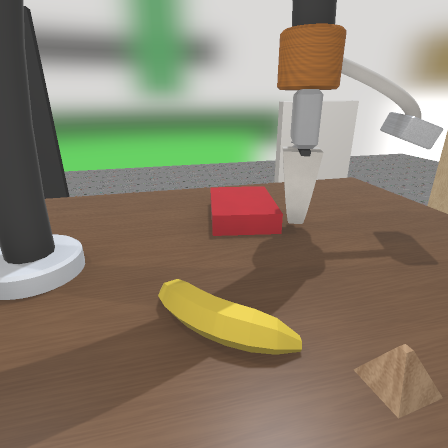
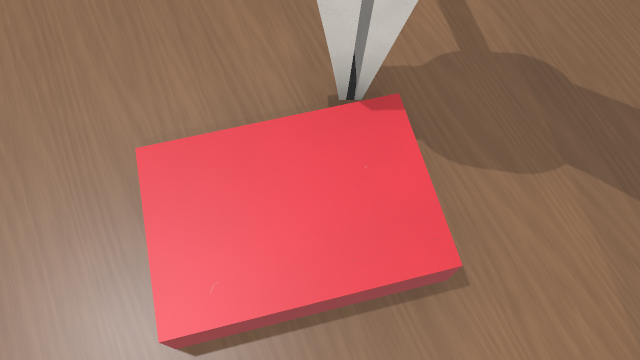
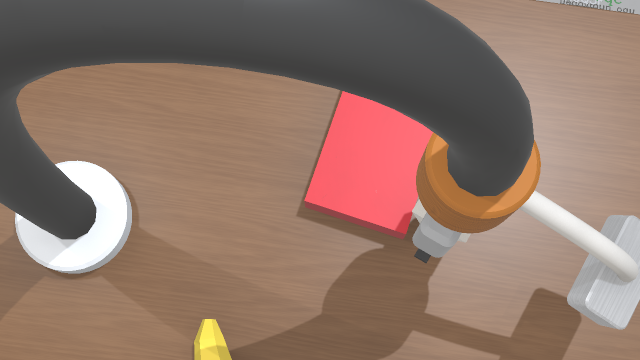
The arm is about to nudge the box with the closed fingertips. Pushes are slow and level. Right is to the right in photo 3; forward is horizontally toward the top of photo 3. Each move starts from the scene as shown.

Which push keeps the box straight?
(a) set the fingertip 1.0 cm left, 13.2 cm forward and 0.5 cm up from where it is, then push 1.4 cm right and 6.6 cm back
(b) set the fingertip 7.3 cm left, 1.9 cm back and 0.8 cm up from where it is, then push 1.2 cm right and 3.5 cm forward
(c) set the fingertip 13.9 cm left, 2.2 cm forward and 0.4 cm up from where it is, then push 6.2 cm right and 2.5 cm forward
(b)
